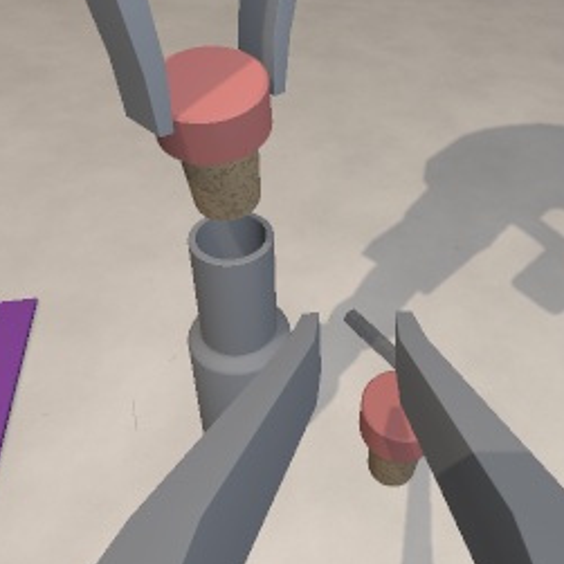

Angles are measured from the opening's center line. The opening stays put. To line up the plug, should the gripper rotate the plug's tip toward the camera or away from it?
Rotate the tip 10° toward the camera.
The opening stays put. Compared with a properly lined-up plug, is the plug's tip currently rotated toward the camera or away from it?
The tip is rotated 10° away from the camera.
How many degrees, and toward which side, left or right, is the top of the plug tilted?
4 degrees, left
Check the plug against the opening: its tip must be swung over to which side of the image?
Left
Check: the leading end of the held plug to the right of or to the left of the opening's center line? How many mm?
0.0 mm
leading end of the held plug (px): (227, 195)
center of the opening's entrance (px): (231, 235)
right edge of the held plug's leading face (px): (260, 191)
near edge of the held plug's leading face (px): (230, 220)
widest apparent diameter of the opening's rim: 71 px
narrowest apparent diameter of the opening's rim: 45 px
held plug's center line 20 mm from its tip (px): (219, 150)
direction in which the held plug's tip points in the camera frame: [-0.03, 0.66, 0.75]
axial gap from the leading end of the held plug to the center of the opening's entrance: 16.8 mm
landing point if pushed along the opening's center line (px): (231, 235)
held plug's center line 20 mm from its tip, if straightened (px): (223, 143)
